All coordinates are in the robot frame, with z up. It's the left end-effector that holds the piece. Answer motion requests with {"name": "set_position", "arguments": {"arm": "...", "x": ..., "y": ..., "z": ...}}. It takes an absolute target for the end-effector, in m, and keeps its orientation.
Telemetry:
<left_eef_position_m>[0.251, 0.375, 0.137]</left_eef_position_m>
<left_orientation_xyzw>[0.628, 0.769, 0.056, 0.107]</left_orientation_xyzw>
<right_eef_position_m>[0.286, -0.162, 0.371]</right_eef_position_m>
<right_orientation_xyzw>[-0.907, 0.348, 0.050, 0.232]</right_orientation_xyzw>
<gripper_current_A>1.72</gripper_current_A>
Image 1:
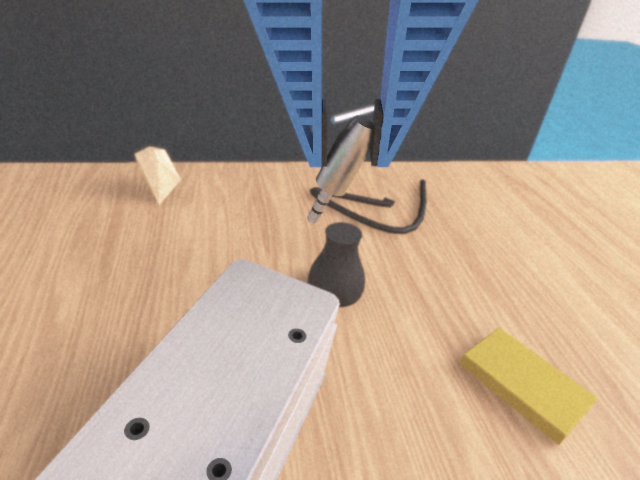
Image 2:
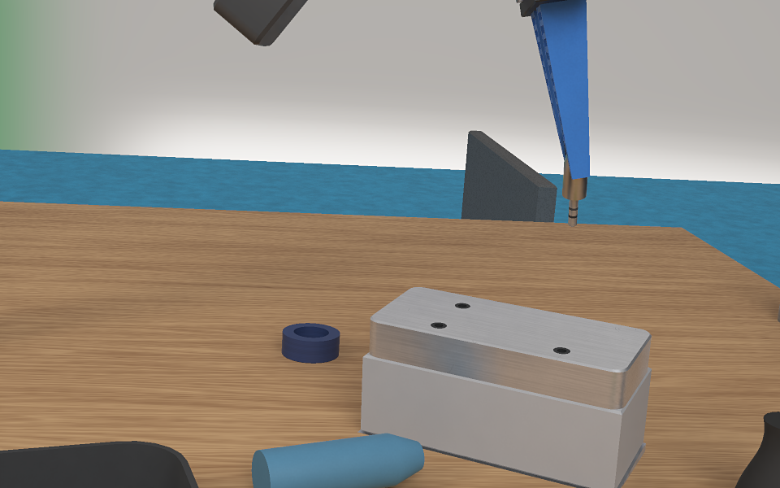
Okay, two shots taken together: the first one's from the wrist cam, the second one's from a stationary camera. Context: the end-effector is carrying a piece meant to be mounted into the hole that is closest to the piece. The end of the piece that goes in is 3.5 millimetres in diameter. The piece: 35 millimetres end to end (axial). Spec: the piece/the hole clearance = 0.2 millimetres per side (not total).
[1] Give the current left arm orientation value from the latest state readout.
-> [0.628, 0.769, 0.056, 0.107]
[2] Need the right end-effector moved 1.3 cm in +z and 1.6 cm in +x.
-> {"name": "set_position", "arguments": {"arm": "right", "x": 0.302, "y": -0.162, "z": 0.384}}
